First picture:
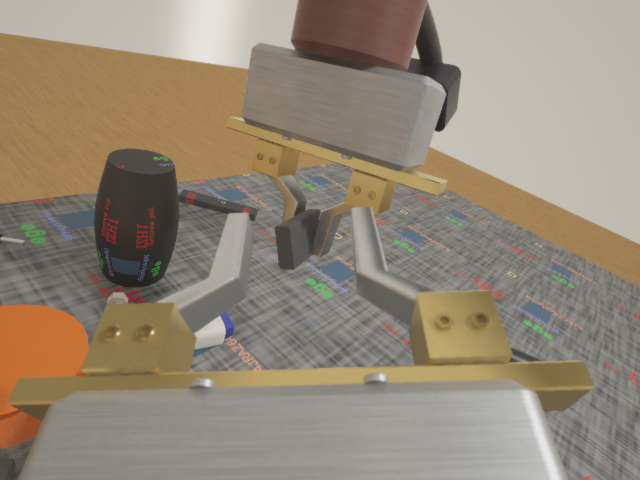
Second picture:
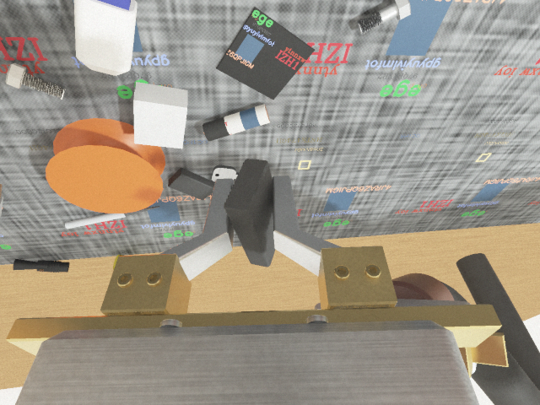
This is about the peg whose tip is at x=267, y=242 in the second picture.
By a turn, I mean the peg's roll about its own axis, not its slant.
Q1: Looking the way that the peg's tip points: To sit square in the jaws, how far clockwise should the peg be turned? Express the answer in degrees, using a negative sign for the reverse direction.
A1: -17.8

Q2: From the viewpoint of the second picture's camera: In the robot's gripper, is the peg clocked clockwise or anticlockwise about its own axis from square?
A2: clockwise

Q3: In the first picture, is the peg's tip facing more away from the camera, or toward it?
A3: toward

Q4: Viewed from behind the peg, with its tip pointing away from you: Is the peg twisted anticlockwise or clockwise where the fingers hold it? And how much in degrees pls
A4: 17.8 deg clockwise
